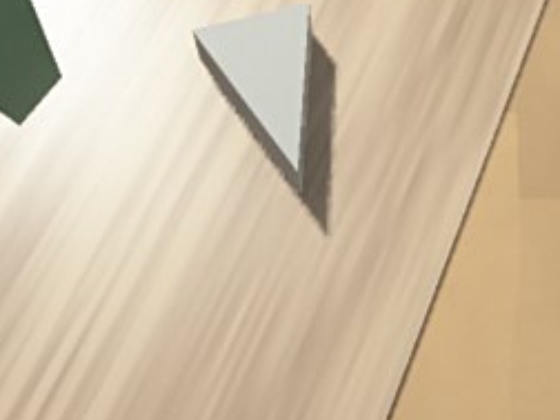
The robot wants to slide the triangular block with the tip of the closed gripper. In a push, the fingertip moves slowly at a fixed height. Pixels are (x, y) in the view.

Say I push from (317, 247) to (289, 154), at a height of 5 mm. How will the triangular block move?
It slides along with almost no turn.

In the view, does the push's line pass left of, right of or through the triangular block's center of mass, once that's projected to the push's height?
Through it

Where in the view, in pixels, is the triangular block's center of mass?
(268, 78)
